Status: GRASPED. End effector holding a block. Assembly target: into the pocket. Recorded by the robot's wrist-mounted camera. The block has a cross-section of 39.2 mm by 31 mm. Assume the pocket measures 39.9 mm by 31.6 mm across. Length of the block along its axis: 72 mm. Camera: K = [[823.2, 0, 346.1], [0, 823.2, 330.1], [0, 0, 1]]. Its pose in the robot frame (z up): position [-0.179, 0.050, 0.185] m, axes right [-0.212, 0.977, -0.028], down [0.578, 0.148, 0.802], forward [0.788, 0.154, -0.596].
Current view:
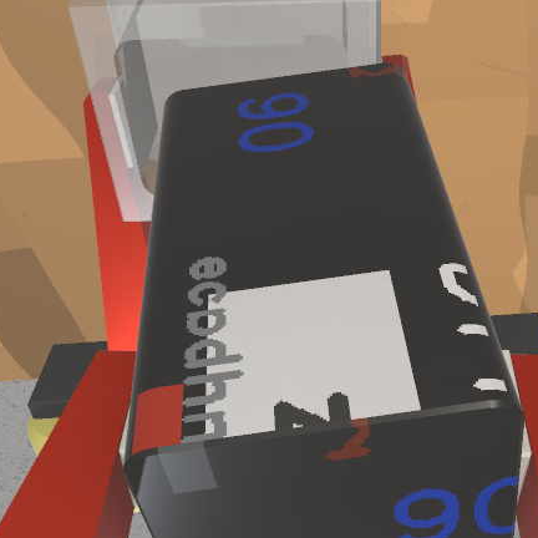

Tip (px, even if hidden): [295, 159]
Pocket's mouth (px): [238, 122]
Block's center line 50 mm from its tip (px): [320, 370]
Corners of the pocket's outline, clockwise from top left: [109, 40], [347, 33], [351, 193], [145, 198]
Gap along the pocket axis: 12.3 mm
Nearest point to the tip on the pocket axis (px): [232, 158]
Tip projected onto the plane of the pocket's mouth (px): [298, 123]
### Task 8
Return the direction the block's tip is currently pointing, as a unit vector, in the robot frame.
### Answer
[0.20, -0.09, -0.98]
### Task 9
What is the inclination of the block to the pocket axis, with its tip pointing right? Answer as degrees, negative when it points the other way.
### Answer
-5
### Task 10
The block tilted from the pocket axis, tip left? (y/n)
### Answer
Yes
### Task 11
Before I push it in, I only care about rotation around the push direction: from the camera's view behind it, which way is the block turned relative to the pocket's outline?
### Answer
Counterclockwise
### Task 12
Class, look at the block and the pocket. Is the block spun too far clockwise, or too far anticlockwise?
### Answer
anticlockwise
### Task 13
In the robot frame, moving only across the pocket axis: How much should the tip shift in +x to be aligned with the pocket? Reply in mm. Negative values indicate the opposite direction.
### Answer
2.0
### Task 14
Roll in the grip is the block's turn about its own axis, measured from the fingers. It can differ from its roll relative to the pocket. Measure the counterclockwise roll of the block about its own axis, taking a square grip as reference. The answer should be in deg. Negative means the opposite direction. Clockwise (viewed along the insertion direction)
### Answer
6
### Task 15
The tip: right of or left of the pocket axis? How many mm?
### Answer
Right, 10.6 mm
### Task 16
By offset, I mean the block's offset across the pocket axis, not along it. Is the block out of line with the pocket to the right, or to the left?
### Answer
right
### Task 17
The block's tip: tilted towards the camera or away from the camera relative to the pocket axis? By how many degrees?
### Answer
Away, 1 deg
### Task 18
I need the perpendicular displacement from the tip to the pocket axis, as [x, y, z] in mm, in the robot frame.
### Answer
[2.0, -10.5, 0.4]
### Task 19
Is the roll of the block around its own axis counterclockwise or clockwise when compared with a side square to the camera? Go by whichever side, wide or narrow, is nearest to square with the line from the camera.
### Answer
Counterclockwise
